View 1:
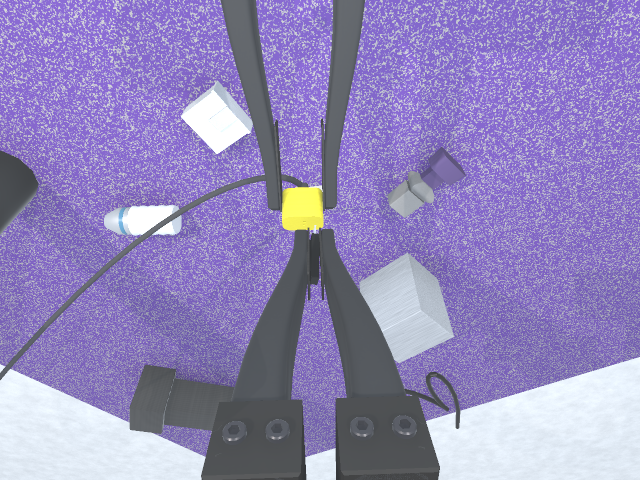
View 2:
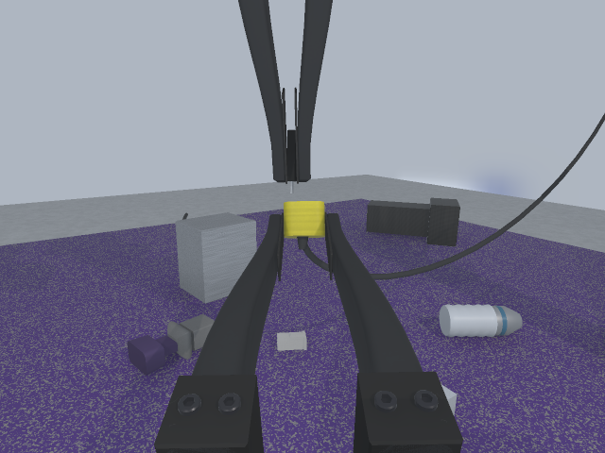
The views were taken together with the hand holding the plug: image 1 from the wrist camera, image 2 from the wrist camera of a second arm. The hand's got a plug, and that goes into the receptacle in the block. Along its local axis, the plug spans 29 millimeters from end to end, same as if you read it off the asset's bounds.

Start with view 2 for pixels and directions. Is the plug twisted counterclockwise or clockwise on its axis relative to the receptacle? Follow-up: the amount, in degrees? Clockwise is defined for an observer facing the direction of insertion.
Can't tell exactly from this view: somewhere between 45° clockwise and 21° counterclockwise. I'd look again from closer, or from another side.
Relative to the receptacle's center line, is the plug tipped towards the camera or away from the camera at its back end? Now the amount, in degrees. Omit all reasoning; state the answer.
Towards, 11°
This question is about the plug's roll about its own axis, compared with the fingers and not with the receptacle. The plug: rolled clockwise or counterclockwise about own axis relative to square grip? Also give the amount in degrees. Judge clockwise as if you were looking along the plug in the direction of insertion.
Unclear from this view: probably between 24° clockwise and 42° counterclockwise. I'd look again from closer, or from another side.
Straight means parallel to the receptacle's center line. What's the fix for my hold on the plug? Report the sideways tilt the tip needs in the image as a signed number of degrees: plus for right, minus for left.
2°
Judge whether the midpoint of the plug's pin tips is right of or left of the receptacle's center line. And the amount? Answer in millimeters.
Left, 5 mm
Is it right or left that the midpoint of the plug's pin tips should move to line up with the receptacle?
Right
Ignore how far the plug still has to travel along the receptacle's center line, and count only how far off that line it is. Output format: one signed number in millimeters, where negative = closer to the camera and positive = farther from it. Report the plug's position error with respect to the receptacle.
-3
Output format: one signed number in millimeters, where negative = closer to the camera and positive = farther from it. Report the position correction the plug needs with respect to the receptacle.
3
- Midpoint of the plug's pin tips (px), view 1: (314, 227)
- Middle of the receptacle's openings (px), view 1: (304, 223)
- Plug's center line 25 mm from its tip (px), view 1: (314, 272)
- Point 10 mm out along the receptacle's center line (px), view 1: (305, 242)
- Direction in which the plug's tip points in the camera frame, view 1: [0.00, -0.79, 0.62]
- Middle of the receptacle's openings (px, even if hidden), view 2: (302, 203)
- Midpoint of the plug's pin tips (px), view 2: (291, 193)
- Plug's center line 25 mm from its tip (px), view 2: (292, 139)
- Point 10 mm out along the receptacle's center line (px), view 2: (301, 183)
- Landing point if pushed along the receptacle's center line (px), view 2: (292, 202)
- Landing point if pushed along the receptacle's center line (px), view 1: (314, 219)
